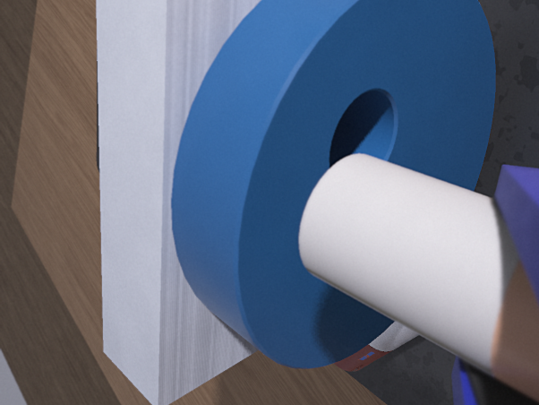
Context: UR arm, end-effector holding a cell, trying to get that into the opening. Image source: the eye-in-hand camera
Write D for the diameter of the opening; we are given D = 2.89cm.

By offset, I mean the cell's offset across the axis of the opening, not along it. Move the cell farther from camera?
Yes
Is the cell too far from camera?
No
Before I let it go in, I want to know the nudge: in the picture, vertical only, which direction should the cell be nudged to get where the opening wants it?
Up
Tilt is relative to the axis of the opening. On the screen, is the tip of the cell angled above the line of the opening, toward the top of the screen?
No
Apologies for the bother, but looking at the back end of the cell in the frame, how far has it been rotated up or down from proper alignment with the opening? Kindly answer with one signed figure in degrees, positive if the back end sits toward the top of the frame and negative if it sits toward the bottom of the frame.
+3°
